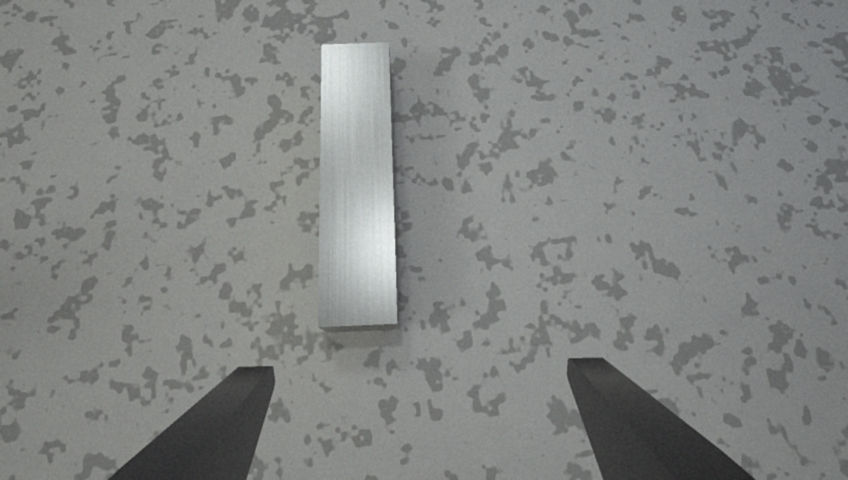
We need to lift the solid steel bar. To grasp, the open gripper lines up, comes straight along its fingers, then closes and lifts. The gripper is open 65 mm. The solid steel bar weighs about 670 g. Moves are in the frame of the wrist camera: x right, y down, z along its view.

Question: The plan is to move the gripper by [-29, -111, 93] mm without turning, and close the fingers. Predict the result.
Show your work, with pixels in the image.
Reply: Open fingertips: [272, 41] and [432, 38]
Their height above the table: 46 mm
Way in: clear.
Between the pads: nothing. They close 29 mm short of it.
Answer: The fingers miss it, and close on air.

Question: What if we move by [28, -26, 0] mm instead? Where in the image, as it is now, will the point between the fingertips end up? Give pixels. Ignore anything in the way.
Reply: [545, 252]

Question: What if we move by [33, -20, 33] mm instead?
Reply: [536, 271]

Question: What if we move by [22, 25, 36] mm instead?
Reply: [497, 422]

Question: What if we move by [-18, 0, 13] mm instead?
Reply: [349, 356]

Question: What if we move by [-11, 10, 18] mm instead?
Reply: [379, 390]

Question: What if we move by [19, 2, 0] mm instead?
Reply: [507, 379]
